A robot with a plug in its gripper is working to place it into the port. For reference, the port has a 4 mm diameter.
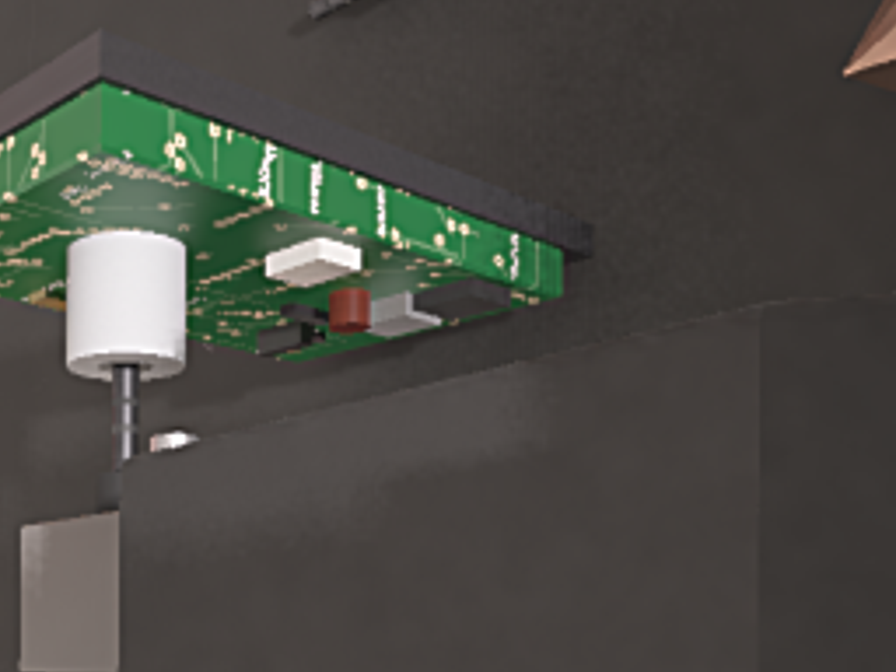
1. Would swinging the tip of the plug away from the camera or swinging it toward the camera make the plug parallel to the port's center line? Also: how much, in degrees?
Unclear from this view: probably between 13° toward and 18° away. I'd look again from closer, or from another side.

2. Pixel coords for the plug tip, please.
(125, 367)

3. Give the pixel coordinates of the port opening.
(125, 366)

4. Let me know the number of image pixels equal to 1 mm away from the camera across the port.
1.8

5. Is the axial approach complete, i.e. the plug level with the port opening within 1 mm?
Yes

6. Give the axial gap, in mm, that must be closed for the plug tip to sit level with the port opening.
0.2 mm

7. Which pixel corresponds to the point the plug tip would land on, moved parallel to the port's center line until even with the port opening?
(125, 366)

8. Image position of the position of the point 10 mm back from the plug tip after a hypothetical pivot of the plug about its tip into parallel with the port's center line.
(125, 444)
